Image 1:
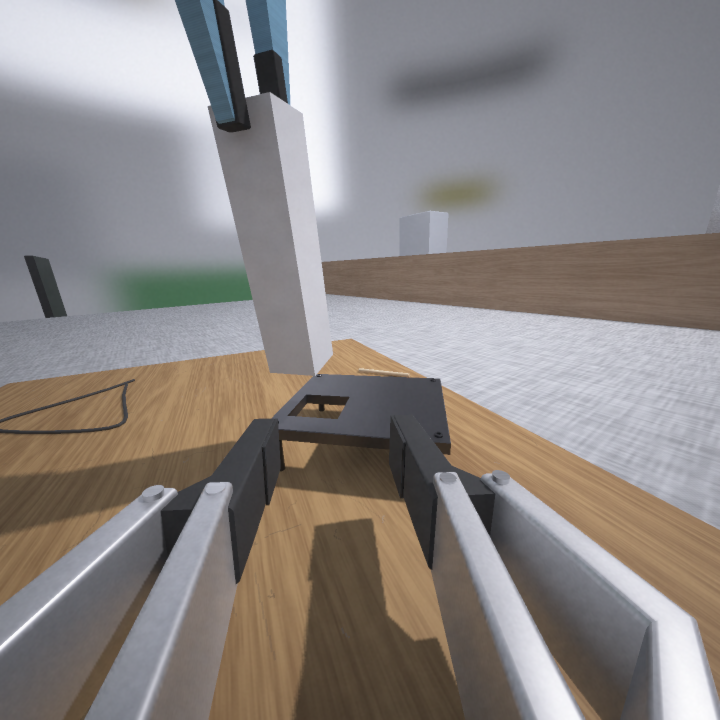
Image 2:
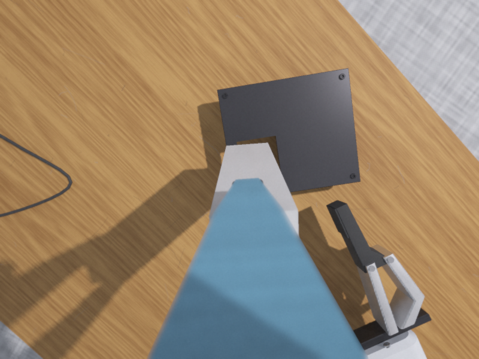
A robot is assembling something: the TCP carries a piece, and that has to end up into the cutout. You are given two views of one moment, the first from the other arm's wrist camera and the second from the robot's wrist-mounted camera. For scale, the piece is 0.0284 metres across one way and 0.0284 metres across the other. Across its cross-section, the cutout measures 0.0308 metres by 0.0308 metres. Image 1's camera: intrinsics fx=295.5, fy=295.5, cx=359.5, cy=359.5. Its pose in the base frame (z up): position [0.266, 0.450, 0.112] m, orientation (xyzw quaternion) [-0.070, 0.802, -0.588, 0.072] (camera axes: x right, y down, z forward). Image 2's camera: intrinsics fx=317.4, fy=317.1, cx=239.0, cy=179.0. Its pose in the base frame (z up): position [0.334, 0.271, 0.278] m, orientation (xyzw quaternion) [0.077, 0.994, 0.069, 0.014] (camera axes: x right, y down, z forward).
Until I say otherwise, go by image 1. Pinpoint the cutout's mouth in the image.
[320, 405]
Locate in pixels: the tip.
[302, 363]
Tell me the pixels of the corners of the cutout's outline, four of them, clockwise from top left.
[306, 394], [349, 396], [337, 419], [287, 415]
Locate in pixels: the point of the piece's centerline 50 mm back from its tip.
[288, 278]
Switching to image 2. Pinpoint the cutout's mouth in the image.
[258, 158]
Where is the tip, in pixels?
[248, 164]
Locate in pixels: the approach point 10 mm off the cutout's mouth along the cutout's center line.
[259, 159]
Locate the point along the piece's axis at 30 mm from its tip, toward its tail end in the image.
[249, 176]
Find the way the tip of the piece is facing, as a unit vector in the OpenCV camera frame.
[0.01, -0.29, 0.96]
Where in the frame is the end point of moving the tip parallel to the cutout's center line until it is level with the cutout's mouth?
[248, 161]
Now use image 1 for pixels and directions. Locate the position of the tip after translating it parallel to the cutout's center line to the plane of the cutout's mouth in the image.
[306, 405]
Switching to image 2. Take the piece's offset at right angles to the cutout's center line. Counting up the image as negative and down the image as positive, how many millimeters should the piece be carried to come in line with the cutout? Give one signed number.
-2.1 mm
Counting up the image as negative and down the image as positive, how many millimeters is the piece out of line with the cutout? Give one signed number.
+2.1 mm
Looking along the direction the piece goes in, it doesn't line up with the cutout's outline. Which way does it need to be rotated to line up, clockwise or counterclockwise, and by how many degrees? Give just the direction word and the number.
counterclockwise 5
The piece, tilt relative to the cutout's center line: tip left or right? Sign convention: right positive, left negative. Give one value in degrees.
-1
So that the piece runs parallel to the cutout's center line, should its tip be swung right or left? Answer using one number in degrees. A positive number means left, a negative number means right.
-1
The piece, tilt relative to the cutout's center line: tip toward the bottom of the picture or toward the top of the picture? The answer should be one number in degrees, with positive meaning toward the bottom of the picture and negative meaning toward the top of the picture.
-9
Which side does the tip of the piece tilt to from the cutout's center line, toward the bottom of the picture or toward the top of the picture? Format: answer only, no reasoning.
up
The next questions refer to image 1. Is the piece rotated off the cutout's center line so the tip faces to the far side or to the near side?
far side
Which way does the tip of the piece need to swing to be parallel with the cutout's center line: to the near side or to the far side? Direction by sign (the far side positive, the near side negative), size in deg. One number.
-8
